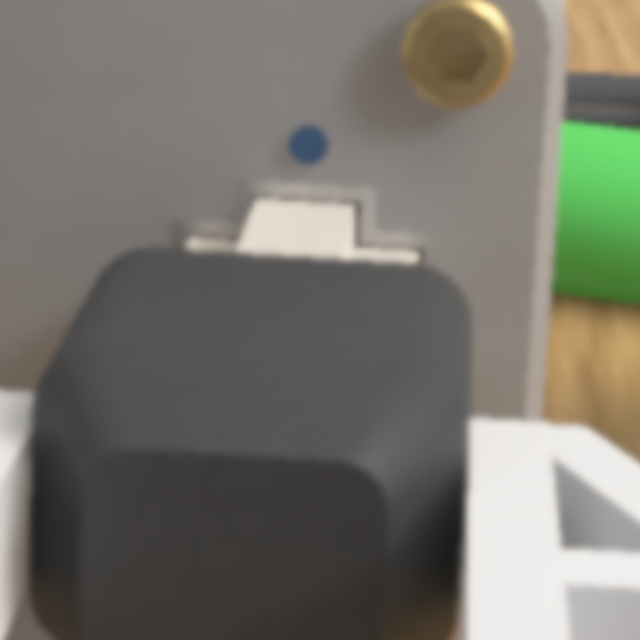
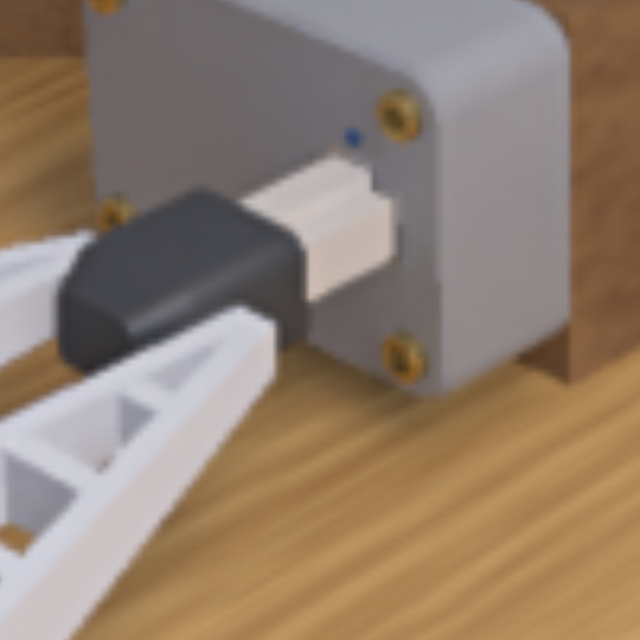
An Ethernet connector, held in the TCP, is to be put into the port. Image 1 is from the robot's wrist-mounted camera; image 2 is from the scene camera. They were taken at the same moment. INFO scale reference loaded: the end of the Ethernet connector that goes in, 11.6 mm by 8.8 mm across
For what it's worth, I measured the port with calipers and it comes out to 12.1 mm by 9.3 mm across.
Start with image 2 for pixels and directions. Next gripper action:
It's lined up and straight, so slide it straight in.
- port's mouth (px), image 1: (301, 308)
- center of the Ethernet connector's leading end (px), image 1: (301, 306)
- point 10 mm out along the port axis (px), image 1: (287, 365)
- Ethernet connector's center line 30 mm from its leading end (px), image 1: (249, 504)
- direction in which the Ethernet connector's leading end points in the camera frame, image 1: [0.01, -0.26, 0.97]
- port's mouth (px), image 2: (356, 209)
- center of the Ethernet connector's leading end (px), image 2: (355, 208)
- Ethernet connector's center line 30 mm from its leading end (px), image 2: (144, 317)
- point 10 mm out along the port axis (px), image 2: (288, 245)
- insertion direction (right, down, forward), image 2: [0.71, -0.34, 0.61]
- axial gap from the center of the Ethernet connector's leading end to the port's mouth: 0.000 m
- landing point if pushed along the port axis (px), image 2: (356, 208)
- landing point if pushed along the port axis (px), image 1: (301, 305)
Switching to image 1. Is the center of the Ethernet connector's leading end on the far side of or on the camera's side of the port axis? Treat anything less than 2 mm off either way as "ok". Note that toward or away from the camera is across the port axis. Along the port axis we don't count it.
ok
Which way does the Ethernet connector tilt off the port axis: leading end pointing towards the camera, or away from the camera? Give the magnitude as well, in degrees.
0 degrees
